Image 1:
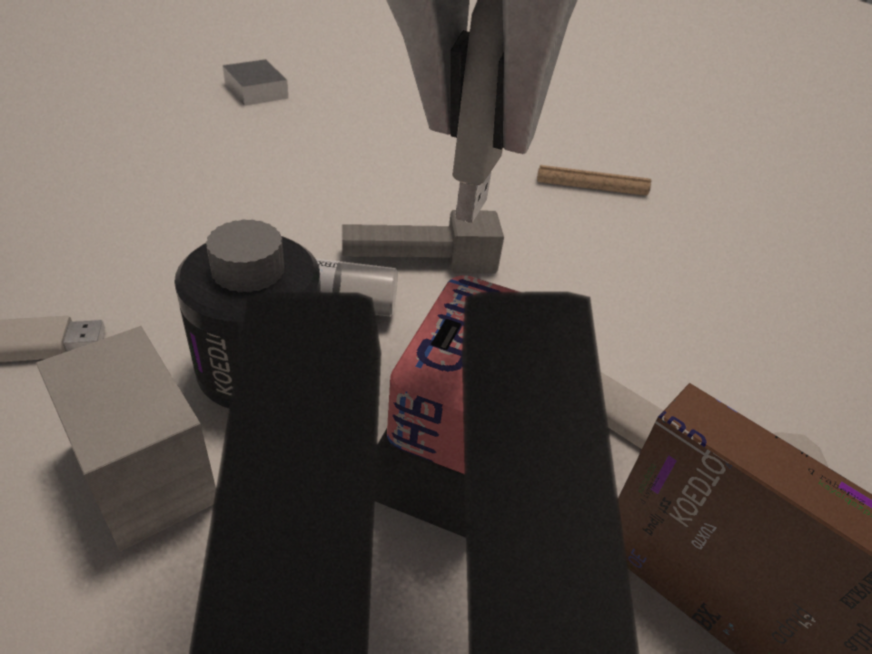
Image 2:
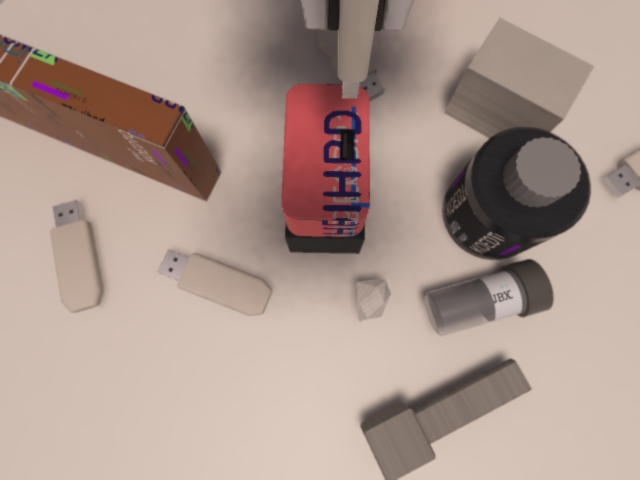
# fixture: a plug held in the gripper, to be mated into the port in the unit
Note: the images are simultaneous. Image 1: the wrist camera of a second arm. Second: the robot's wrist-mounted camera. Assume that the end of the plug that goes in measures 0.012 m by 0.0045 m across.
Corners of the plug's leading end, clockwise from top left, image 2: (342, 61), (357, 62), (357, 99), (341, 98)

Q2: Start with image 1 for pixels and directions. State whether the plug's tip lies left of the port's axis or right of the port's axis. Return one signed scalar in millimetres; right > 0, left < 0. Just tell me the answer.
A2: 2
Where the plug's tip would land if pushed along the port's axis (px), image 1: (453, 333)
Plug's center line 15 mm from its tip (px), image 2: (353, 44)
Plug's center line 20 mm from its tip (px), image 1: (482, 135)
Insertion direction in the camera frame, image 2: [0.01, 0.24, 0.97]
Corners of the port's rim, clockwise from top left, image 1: (445, 318), (462, 323), (447, 350), (429, 345)
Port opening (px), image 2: (347, 144)

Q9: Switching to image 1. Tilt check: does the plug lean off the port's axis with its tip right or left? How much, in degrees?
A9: 0 degrees

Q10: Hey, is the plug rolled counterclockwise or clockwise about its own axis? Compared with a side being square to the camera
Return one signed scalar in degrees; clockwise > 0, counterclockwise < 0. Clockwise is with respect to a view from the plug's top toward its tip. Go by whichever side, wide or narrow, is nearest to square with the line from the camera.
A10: 15
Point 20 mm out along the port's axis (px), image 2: (350, 118)
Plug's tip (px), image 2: (349, 80)
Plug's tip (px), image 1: (471, 209)

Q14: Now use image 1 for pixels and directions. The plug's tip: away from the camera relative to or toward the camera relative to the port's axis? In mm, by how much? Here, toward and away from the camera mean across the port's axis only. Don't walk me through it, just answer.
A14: Away, 1 mm
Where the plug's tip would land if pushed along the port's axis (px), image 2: (342, 147)

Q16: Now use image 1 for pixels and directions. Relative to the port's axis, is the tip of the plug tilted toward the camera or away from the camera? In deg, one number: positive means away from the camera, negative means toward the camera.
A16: 1

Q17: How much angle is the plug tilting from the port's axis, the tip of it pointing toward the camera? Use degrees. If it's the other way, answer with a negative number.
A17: -1
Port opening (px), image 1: (446, 334)
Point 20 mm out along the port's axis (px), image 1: (453, 281)

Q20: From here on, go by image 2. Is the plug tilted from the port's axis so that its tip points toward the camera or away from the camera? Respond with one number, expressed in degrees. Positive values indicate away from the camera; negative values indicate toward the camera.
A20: 0
